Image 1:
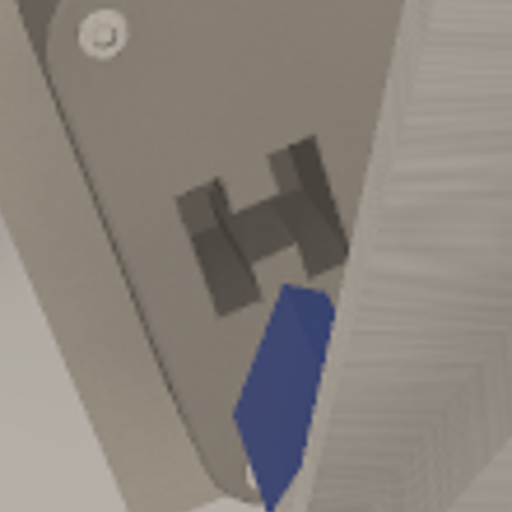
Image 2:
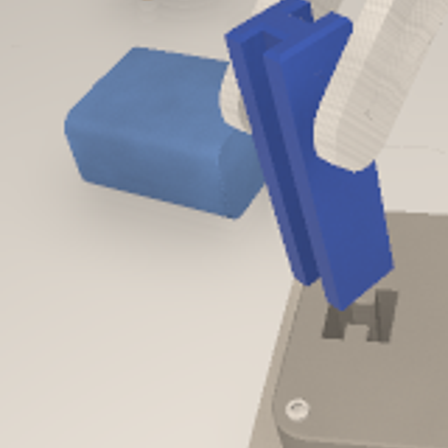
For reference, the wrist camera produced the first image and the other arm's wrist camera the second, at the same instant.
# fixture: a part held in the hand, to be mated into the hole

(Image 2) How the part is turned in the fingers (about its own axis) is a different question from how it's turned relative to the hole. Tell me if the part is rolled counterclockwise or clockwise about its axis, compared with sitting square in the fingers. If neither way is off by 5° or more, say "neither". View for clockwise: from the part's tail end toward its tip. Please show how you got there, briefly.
Across its tip, its midline runs from (321, 294) to (366, 257)
Square in the fingers, that would run from (325, 296) to (362, 255)
So it's rolled about 10° clockwise
So: Clockwise
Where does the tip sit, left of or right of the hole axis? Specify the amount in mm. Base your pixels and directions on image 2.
Left, 2.0 mm
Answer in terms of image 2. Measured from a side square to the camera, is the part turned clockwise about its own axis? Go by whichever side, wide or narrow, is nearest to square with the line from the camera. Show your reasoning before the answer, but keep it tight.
Across its tip, its midline runs from (321, 294) to (366, 257)
Square to the camera, that would run from (313, 283) to (375, 268)
So it's rolled about 33° counterclockwise
So: No
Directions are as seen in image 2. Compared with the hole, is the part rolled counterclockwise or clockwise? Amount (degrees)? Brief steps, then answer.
Across its tip, its midline runs from (321, 294) to (366, 257)
Matched to the hole, that would run from (338, 299) to (349, 252)
So it's rolled about 37° clockwise
So: Clockwise, 37°
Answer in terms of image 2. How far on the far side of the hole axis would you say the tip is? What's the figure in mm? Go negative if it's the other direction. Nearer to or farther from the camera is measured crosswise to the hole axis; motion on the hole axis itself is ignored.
-5.1
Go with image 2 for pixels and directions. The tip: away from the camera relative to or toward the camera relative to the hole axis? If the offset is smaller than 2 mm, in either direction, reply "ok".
Toward
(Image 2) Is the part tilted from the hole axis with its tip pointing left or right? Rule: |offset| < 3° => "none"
Right
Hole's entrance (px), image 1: (265, 230)
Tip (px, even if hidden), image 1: (325, 360)
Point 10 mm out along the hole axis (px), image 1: (293, 273)
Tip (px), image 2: (344, 275)
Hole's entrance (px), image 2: (360, 312)
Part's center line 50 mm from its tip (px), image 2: (289, 38)
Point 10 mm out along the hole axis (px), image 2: (355, 278)
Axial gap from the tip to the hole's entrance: 16.8 mm
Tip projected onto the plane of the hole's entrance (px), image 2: (352, 334)
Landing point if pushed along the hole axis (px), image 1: (278, 282)
